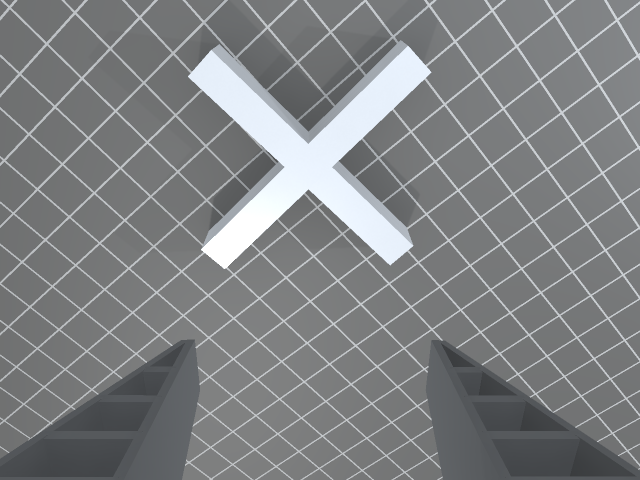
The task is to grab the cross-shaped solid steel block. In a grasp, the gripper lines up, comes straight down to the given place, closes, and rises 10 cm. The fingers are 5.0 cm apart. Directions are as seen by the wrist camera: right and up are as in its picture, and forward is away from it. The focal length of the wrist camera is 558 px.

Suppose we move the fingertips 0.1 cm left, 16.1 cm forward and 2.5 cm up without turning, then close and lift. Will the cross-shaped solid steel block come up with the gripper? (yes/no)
no
